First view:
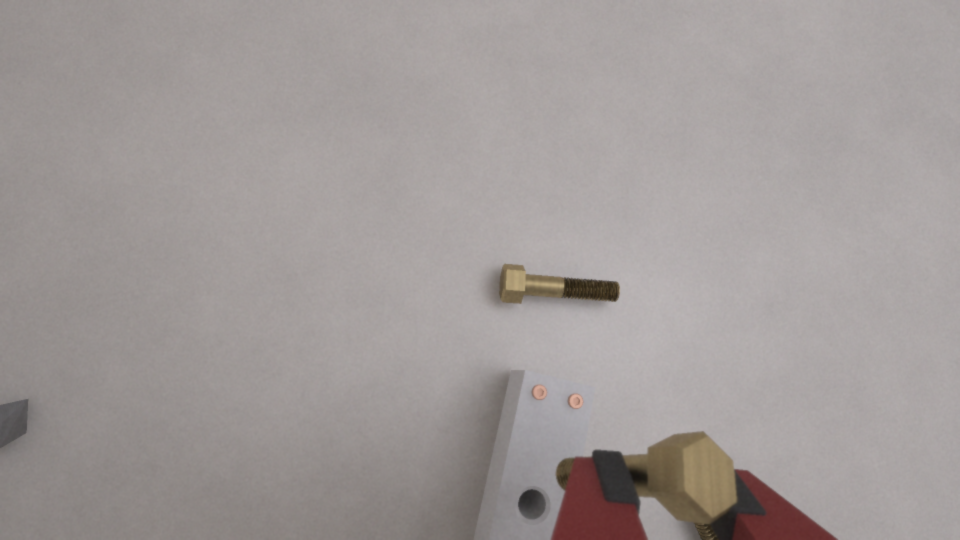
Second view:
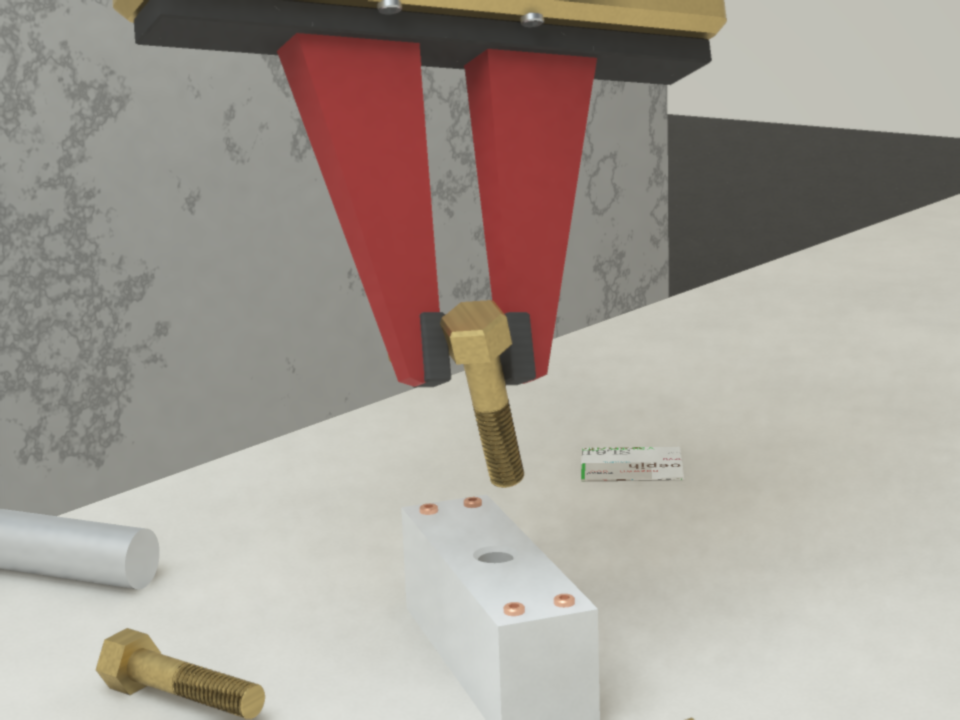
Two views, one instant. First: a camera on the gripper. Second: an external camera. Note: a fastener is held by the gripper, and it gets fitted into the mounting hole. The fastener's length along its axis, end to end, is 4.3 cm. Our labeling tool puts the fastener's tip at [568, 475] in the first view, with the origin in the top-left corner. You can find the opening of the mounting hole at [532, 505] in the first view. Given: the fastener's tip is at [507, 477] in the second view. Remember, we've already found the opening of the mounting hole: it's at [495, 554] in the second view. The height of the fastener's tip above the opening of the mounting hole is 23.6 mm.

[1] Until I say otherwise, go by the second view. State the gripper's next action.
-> Tilt the fastener's tail end 8° right and 18° away from the camera, pivoting on its leading end. Shift the fastener 3.2 mm left and 13.4 mm away from the camera. Then push it straight in.
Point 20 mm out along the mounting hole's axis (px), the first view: [549, 528]
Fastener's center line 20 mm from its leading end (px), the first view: [621, 475]
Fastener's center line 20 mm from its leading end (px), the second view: [491, 404]
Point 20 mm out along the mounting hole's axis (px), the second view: [492, 472]
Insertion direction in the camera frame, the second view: [0.04, 0.96, 0.28]
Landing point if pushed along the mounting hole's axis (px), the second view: [510, 577]
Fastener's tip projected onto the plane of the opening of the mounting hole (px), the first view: [546, 457]
